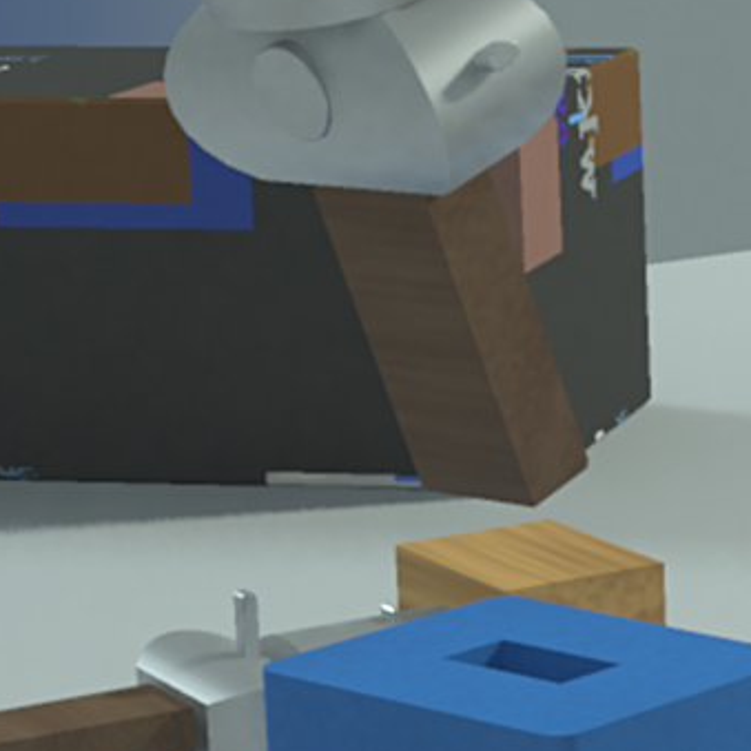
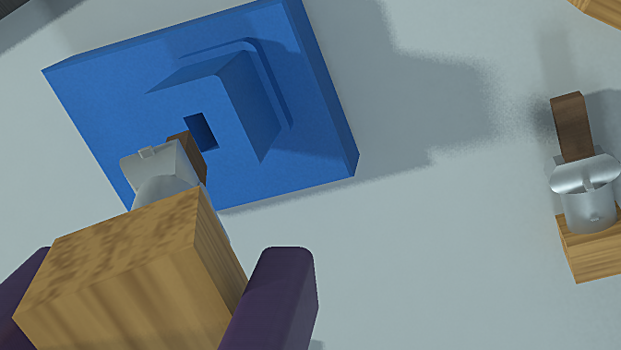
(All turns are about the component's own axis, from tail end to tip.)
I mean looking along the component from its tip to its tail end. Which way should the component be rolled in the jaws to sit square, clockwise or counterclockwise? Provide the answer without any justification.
Counterclockwise
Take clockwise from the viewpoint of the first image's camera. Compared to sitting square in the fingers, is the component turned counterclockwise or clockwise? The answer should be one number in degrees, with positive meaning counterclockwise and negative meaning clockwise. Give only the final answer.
15
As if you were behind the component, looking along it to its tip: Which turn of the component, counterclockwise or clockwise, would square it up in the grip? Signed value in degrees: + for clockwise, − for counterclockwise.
15
